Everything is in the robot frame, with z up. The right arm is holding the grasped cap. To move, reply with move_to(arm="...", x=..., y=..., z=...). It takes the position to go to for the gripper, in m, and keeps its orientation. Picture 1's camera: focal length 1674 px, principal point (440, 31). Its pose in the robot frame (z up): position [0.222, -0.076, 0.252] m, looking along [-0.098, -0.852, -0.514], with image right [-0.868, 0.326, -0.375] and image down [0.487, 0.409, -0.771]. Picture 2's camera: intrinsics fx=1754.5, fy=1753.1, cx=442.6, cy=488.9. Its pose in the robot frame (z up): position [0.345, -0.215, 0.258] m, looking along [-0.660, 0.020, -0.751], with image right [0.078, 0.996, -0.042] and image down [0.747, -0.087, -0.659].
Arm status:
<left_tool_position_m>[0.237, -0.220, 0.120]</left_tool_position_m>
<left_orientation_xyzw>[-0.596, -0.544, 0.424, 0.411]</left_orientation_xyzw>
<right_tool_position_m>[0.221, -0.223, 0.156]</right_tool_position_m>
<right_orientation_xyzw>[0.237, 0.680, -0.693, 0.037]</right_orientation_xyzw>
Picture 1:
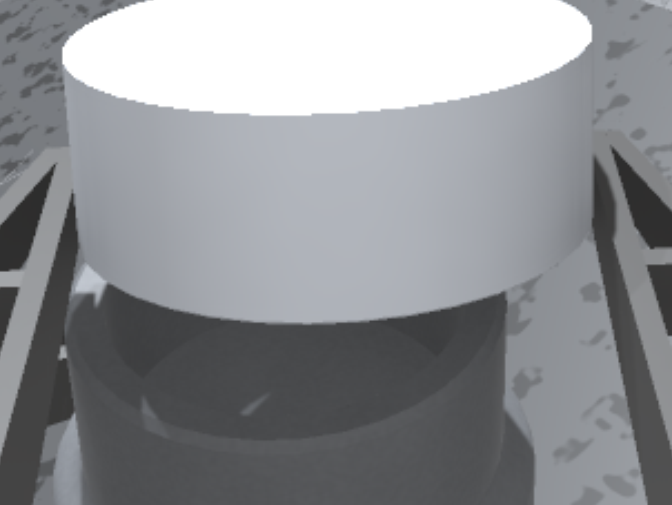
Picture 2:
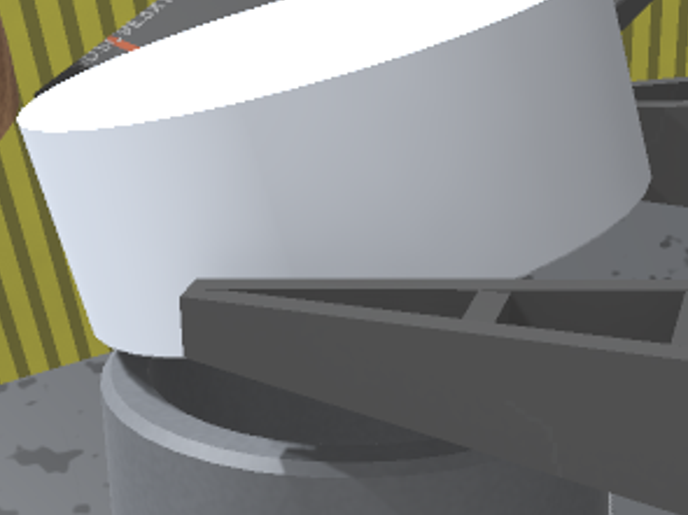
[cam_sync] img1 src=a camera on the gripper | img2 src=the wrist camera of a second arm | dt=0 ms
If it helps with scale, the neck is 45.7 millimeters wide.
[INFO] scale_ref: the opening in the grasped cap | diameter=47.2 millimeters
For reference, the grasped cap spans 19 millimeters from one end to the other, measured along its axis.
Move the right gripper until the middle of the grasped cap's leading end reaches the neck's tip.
move_to(arm="right", x=0.229, y=-0.225, z=0.150)
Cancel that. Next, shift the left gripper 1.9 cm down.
move_to(arm="left", x=0.237, y=-0.220, z=0.101)
